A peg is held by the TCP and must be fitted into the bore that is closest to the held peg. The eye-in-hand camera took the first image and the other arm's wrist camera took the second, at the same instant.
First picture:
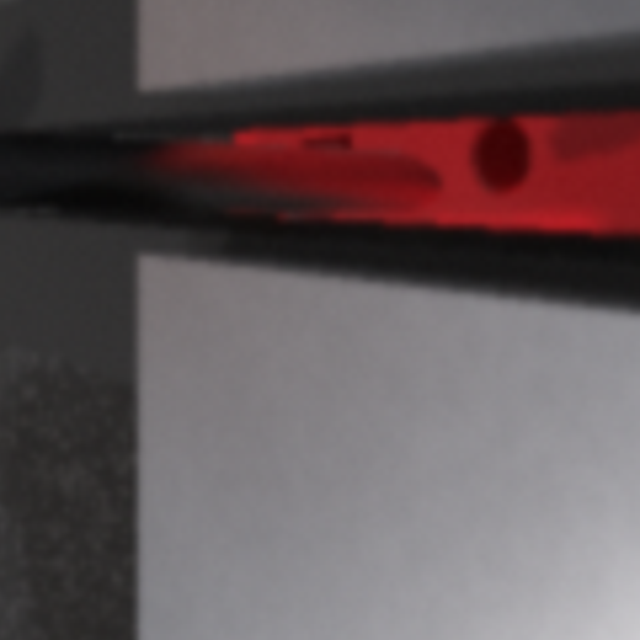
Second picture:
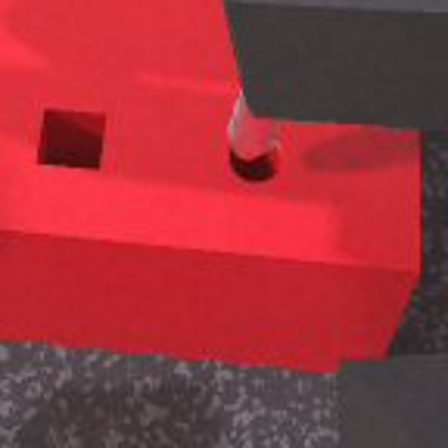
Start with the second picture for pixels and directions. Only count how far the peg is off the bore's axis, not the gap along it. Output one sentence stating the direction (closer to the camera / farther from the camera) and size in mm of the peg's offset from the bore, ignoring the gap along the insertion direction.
The peg is 2.5 mm closer to the camera.
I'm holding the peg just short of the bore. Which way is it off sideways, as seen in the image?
Left.
